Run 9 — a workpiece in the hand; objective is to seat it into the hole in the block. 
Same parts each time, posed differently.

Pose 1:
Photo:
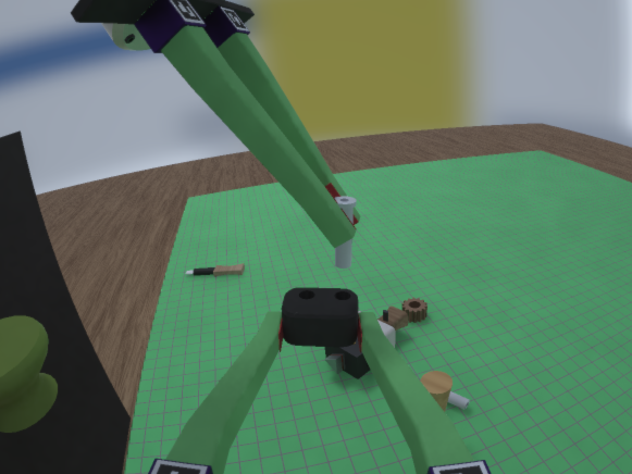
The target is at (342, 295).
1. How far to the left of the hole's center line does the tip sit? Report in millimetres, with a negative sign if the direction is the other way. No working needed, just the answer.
0.1

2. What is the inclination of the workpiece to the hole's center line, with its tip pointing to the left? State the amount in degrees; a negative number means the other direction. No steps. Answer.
0

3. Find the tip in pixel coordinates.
(343, 264)

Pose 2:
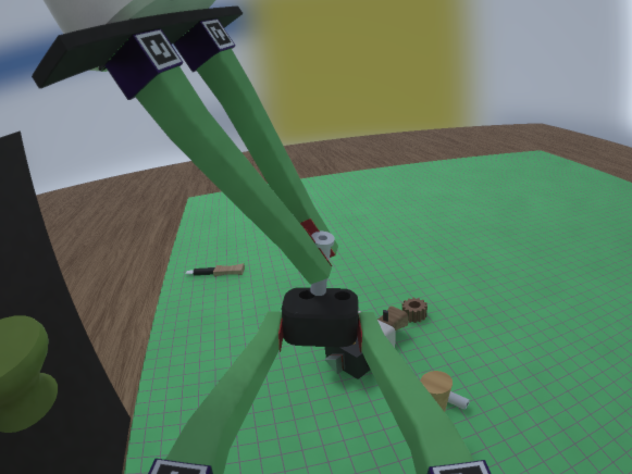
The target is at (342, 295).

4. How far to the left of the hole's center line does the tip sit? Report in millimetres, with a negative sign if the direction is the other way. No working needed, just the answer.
12.0

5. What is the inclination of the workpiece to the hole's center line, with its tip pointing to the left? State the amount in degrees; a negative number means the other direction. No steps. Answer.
4

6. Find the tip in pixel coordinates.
(318, 290)

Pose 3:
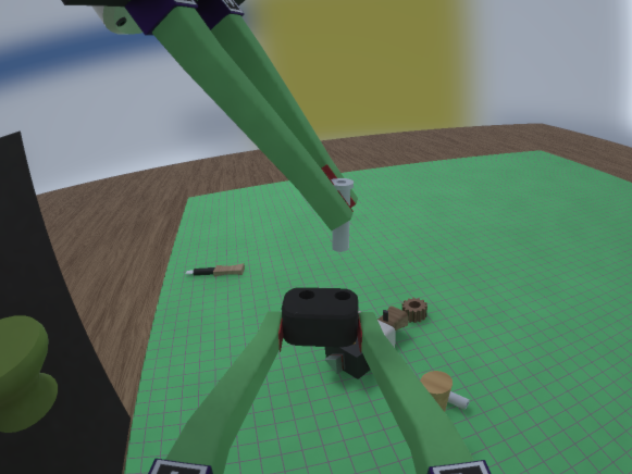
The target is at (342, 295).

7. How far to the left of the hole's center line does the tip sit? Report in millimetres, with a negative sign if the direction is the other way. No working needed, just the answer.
1.6

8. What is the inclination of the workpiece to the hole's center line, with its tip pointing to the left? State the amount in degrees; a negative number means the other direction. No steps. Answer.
0

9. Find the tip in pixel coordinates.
(340, 247)

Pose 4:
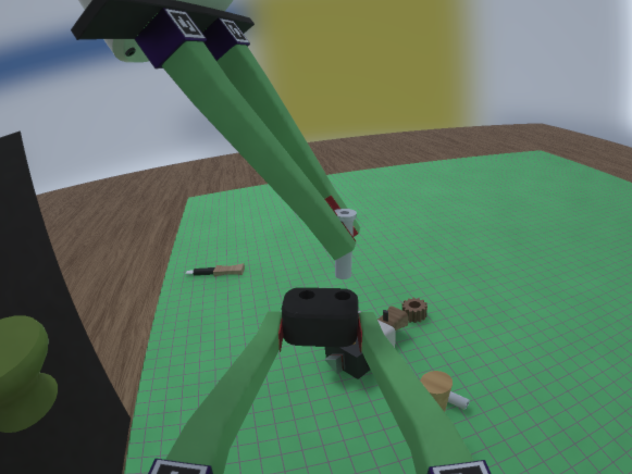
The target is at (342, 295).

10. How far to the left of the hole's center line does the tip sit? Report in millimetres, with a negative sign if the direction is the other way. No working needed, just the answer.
0.0

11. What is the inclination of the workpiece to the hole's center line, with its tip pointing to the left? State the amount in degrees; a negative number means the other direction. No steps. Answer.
0

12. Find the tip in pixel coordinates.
(343, 275)

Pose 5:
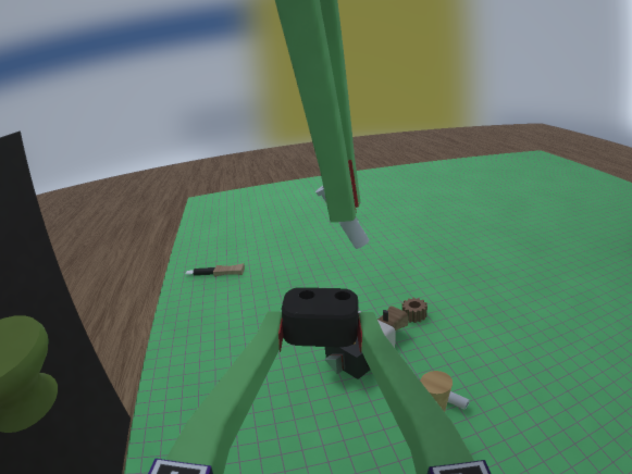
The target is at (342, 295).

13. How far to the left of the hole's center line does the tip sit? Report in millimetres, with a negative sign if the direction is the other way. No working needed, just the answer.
-8.4

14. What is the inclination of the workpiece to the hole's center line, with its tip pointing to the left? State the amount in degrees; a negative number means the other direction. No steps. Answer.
-33

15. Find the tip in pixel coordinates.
(362, 243)

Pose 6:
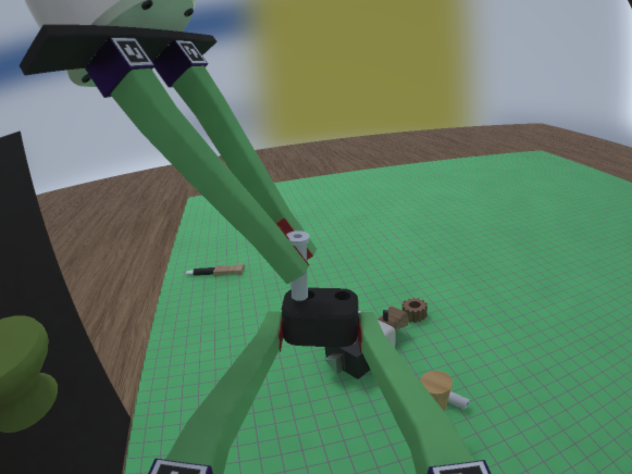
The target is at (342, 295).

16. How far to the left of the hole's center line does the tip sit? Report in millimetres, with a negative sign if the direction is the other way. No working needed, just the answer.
20.8

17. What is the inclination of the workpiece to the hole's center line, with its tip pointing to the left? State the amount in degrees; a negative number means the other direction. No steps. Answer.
0

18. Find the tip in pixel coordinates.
(299, 296)

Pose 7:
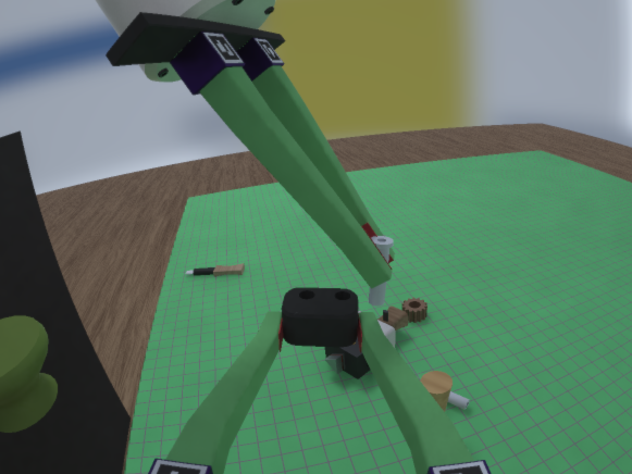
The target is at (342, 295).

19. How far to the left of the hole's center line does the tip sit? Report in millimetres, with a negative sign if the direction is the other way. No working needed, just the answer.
-16.7

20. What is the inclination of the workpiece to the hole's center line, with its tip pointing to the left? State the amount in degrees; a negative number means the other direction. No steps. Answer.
1

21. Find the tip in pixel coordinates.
(376, 301)

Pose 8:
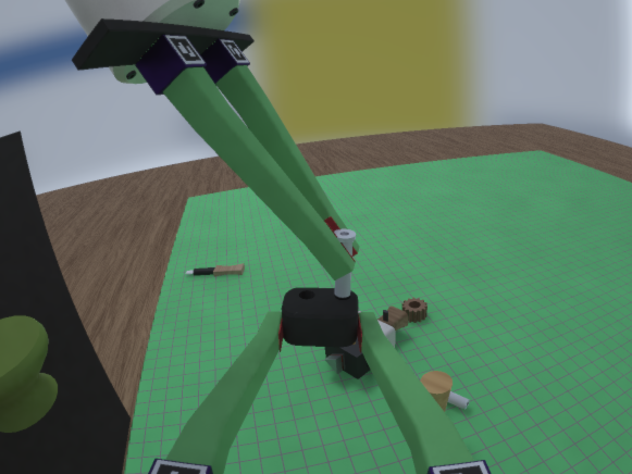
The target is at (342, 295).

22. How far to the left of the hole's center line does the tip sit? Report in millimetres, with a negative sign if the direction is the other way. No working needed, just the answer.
0.1

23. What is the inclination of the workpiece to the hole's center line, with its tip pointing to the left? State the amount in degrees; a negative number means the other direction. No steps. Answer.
0

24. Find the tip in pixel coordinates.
(342, 293)
